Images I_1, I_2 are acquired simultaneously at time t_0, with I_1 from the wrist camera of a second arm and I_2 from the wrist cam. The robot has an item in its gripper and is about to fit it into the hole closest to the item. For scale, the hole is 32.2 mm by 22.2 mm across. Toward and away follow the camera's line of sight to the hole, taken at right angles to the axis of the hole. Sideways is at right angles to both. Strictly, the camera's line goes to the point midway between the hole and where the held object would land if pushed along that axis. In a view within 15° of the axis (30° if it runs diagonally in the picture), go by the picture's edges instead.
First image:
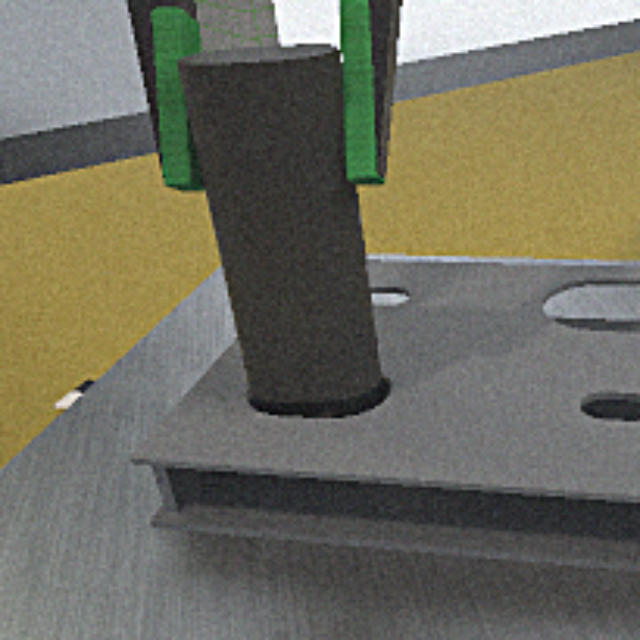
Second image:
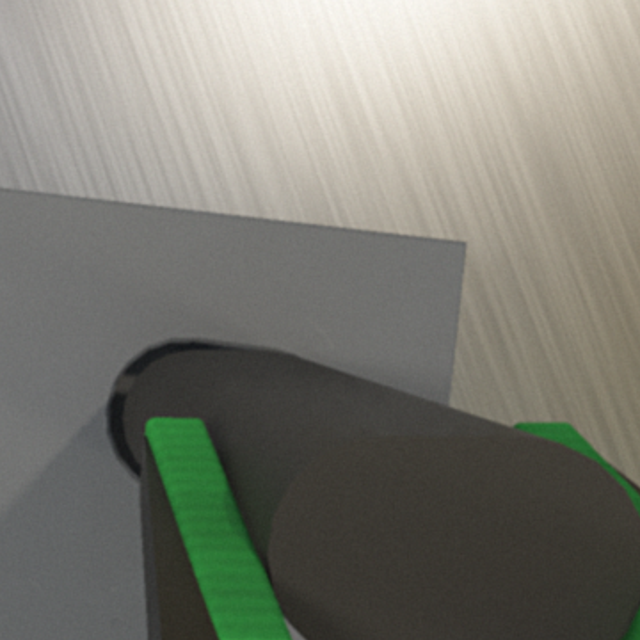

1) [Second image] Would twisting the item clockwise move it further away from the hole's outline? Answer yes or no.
No

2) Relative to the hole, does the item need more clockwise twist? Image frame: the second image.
Yes.

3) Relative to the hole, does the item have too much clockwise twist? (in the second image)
No.

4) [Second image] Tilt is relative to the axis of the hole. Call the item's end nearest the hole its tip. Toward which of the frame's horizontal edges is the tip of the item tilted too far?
Toward the top edge

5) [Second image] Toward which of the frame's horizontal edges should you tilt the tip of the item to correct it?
Toward the bottom edge

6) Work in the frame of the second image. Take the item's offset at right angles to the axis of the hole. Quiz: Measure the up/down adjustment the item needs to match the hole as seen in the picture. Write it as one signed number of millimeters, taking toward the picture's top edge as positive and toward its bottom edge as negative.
-1 mm
